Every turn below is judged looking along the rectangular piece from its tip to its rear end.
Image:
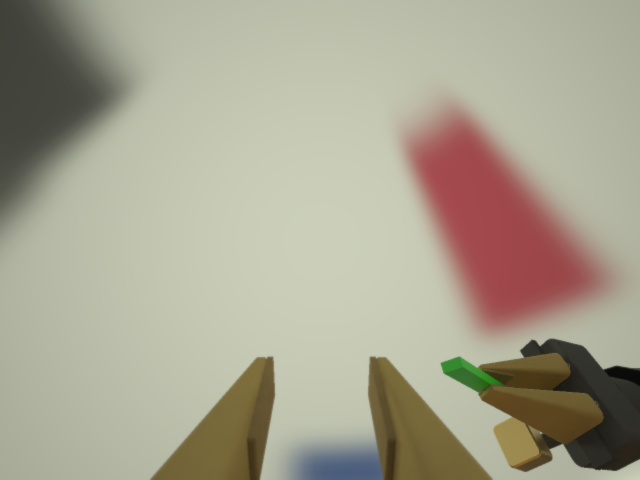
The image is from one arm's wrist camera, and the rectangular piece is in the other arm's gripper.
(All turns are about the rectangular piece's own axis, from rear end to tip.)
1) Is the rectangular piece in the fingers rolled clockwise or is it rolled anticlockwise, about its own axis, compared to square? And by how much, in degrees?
9° clockwise
